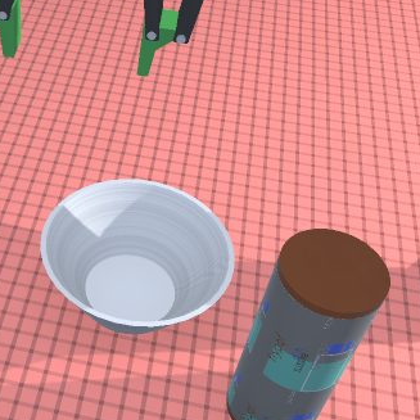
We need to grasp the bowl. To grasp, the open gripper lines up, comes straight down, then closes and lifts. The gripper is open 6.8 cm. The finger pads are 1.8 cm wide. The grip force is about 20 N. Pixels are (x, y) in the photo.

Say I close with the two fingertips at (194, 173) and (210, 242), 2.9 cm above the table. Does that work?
No
